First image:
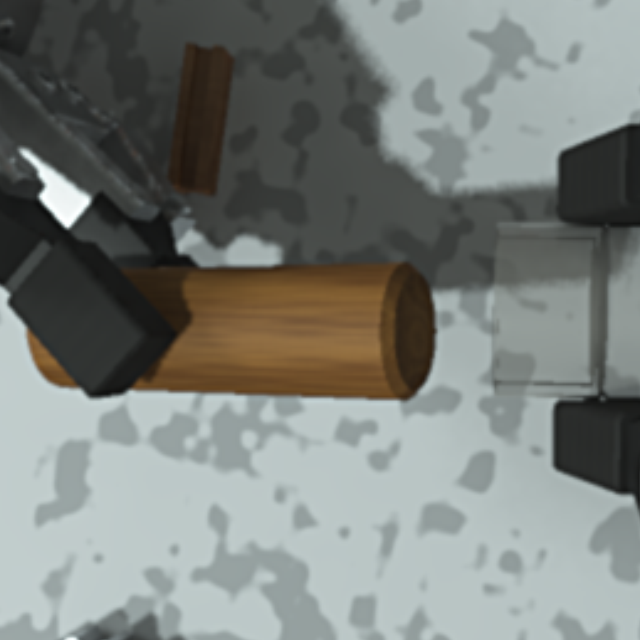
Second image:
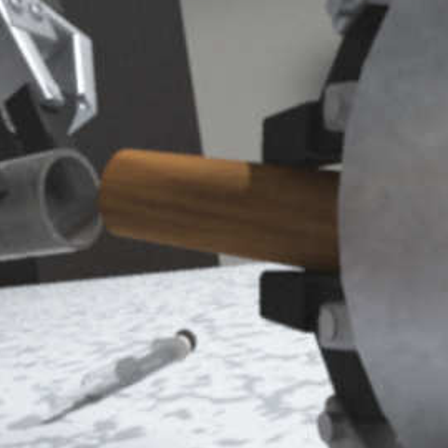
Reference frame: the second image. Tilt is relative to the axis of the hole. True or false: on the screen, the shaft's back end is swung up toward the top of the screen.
False
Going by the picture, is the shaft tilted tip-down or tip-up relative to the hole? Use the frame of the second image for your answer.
tip-up
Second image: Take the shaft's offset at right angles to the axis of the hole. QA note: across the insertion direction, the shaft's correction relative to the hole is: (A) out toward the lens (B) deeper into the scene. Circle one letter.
A
